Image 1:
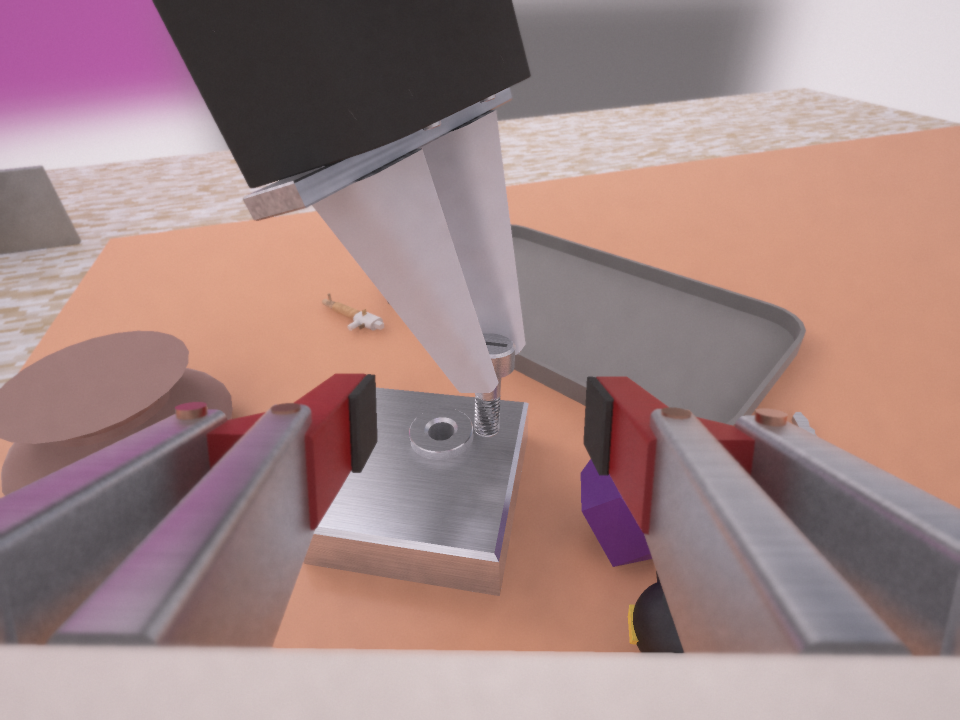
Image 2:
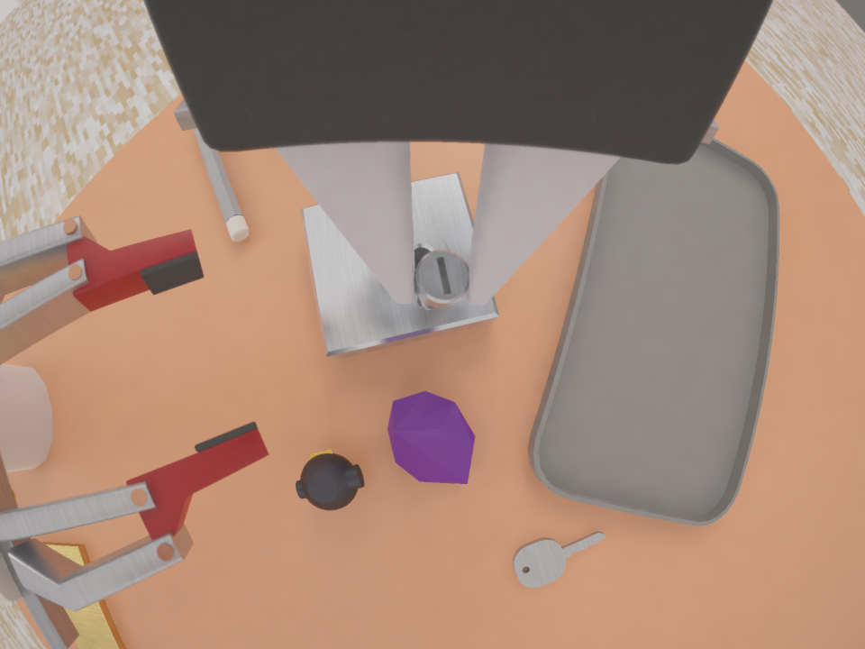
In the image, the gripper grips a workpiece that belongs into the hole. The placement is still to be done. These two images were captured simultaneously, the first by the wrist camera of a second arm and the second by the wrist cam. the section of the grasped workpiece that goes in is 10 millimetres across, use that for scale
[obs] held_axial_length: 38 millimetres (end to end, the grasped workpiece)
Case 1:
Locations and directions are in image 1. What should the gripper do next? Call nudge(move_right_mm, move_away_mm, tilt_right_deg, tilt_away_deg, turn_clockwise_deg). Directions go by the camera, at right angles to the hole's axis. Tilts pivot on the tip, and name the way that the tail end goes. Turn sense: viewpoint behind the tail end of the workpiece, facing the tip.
nudge(-18.4, 6.9, -4, -8, 0)
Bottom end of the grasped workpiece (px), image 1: (486, 430)
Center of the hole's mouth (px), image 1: (440, 428)
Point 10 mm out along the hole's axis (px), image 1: (438, 410)
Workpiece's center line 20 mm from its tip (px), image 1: (488, 387)
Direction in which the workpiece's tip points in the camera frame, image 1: [-0.02, 0.88, 0.48]
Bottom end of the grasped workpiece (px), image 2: (427, 298)
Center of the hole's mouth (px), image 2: (421, 257)
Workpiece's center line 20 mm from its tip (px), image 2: (435, 287)
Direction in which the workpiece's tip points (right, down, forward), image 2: [-0.15, 0.15, 0.98]
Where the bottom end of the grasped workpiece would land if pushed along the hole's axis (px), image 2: (427, 300)
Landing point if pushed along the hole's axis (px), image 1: (487, 436)
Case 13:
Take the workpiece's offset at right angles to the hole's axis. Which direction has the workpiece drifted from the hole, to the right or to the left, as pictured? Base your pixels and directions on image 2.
It has drifted to the right.
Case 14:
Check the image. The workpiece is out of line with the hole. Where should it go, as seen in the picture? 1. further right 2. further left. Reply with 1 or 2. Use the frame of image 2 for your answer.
2
